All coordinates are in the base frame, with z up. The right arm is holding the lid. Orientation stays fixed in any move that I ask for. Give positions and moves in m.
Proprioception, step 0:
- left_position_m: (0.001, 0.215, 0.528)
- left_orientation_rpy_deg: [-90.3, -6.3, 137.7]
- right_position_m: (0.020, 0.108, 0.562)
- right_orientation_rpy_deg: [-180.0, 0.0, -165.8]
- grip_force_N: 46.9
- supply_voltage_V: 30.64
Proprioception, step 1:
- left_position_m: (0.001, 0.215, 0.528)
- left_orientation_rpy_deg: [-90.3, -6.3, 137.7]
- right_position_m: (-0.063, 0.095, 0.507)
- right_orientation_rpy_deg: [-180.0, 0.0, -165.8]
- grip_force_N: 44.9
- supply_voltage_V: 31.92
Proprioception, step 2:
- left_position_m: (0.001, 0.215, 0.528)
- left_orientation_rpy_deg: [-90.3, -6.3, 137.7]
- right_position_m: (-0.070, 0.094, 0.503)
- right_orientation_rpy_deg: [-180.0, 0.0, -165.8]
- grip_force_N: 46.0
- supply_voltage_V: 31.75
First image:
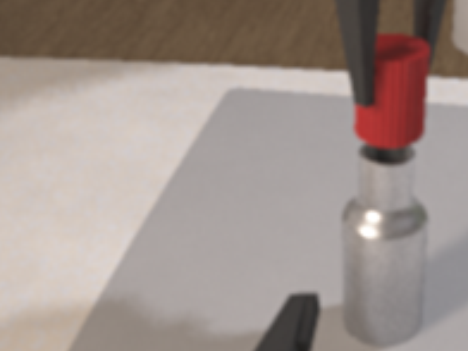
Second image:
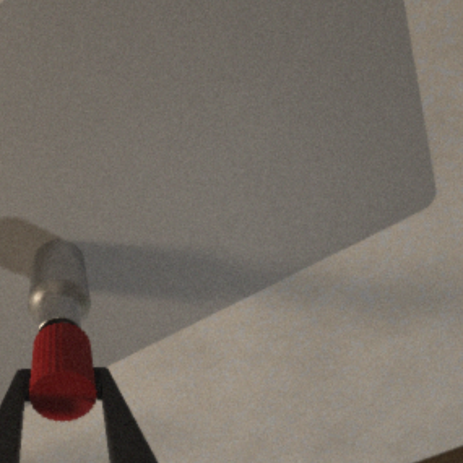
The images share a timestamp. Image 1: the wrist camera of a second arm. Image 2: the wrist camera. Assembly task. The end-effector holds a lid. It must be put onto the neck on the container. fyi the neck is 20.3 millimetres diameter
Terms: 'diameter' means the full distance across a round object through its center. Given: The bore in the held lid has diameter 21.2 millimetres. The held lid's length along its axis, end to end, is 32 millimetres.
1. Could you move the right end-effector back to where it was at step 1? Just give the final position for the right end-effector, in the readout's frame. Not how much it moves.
(-0.063, 0.095, 0.507)
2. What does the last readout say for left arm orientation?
[-90.3, -6.3, 137.7]
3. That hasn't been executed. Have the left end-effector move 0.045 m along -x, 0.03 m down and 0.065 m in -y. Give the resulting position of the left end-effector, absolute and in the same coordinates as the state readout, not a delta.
(-0.044, 0.150, 0.498)
